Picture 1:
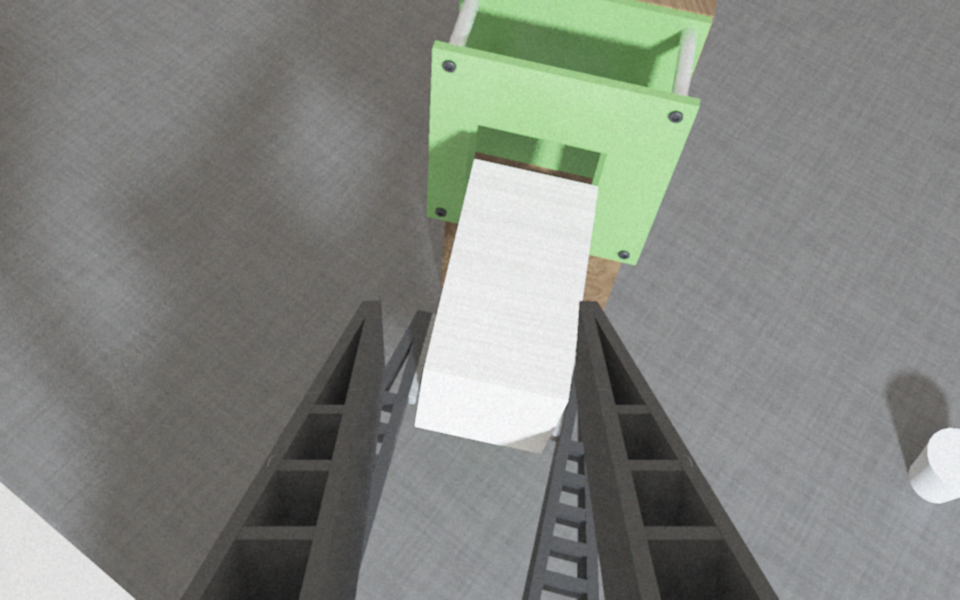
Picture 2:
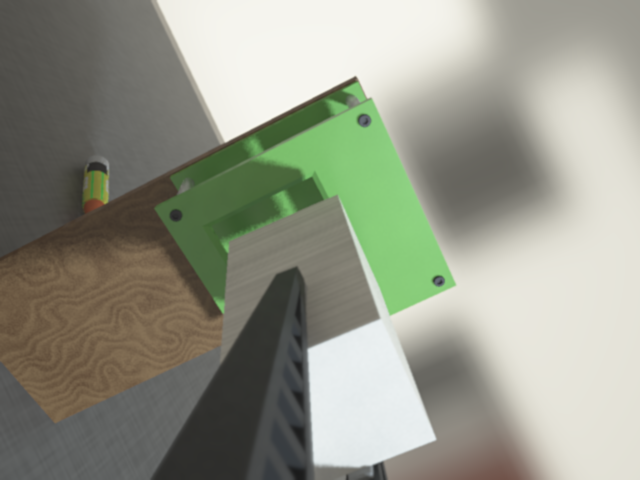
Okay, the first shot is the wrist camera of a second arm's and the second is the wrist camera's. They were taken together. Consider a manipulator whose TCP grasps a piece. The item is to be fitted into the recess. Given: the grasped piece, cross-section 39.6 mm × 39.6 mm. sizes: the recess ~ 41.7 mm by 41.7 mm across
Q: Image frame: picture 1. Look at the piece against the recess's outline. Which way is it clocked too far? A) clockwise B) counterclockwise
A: A

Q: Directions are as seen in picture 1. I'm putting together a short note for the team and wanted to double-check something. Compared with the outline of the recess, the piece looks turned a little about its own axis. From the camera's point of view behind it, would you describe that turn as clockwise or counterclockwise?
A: Clockwise

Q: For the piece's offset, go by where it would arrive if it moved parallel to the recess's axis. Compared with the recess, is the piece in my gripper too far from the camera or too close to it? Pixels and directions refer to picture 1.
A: It's too close to the camera.

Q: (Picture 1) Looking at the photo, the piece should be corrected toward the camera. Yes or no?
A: No

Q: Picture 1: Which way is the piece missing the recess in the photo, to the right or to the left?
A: It's missing it to the right.

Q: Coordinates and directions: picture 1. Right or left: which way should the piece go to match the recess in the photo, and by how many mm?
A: Left, 1 mm

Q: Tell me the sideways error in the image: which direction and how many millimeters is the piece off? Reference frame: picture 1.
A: Right, 1 mm

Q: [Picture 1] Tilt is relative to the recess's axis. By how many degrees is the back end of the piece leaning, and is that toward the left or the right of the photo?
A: 2.9°, toward the right.

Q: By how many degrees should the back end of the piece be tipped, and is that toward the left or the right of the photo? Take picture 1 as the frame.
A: 2.9°, toward the left.
